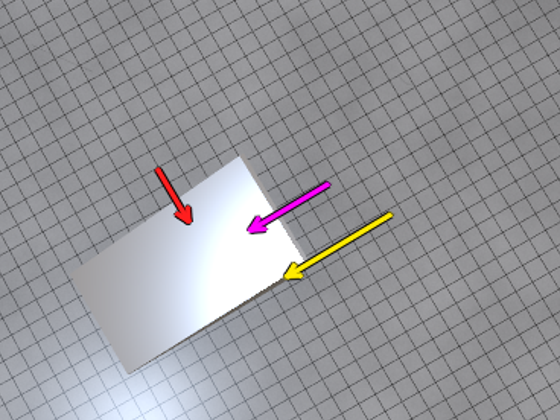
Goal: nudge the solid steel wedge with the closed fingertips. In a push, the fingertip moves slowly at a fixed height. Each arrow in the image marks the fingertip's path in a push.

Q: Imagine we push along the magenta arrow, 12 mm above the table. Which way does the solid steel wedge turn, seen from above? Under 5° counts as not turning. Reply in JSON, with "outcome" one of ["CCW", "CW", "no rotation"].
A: {"outcome": "no rotation"}
